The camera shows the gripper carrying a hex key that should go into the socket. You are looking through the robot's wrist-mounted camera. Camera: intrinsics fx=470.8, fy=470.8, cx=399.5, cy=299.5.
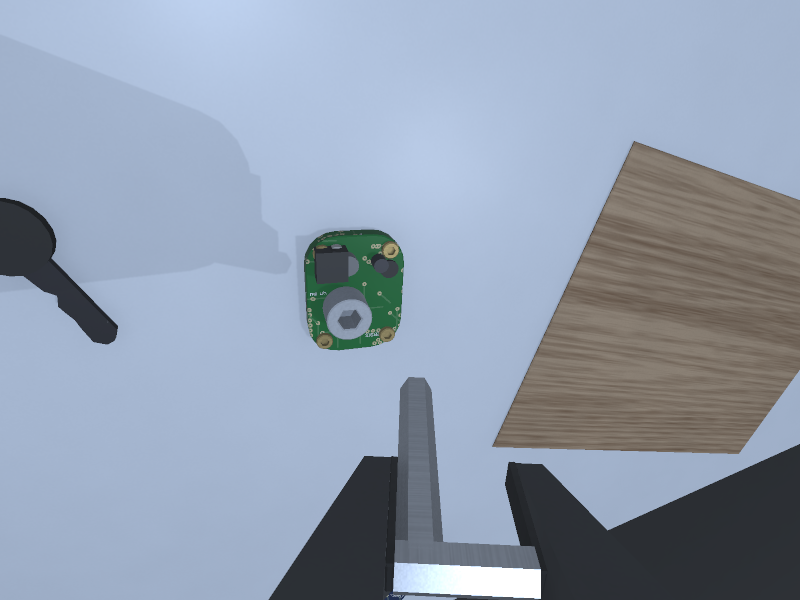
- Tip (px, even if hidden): [415, 388]
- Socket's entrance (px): [349, 320]
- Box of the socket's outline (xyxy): [338, 310, 361, 329]
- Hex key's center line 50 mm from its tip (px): [419, 571]
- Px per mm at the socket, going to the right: 3.0
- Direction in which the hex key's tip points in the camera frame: [0.02, -0.38, 0.93]

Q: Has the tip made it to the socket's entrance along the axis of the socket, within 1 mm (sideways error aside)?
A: No
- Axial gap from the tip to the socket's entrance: 47 mm
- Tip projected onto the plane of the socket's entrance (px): [373, 302]

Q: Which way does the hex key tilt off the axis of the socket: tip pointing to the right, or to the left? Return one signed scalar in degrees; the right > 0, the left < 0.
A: 14

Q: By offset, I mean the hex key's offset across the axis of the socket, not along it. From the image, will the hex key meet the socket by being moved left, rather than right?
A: Yes

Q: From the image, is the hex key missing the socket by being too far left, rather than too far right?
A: No

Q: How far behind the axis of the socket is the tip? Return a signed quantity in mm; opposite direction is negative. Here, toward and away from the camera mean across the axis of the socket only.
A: -3

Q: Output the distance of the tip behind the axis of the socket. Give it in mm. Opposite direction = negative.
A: -3

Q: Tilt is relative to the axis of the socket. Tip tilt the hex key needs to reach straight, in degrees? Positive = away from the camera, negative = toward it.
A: -11°

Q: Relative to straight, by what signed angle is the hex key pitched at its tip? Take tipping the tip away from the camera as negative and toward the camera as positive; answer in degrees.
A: -11°
